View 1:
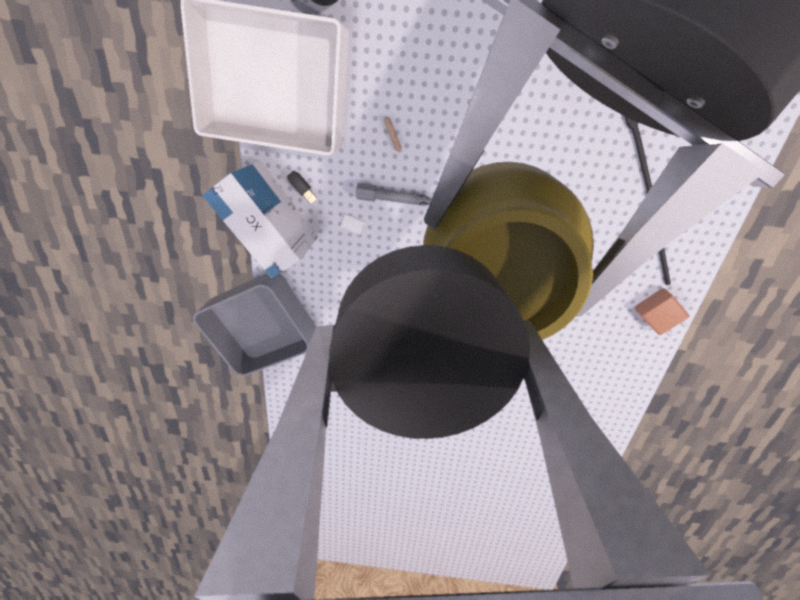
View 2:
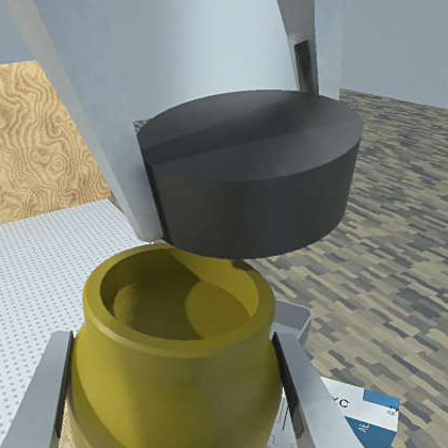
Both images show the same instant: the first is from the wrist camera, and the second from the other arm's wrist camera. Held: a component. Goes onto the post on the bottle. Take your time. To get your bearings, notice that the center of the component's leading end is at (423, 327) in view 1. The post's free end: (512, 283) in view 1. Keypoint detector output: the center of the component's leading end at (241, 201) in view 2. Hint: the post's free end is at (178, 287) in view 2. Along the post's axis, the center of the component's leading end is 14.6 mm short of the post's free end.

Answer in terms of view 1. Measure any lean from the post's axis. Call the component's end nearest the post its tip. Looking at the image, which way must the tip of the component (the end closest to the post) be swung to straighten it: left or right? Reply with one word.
right
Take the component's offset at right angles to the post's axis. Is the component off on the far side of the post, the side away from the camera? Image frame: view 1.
Yes
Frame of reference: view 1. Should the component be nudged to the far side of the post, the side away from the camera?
No
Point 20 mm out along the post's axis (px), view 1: (519, 308)
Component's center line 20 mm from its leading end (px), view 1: (428, 359)
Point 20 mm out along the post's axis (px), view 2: (184, 221)
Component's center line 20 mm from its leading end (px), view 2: (242, 134)
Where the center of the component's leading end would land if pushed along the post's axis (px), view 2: (234, 243)
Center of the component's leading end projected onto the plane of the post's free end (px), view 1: (427, 308)
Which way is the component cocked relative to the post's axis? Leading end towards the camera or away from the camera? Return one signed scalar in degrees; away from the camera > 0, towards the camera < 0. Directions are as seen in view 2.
7
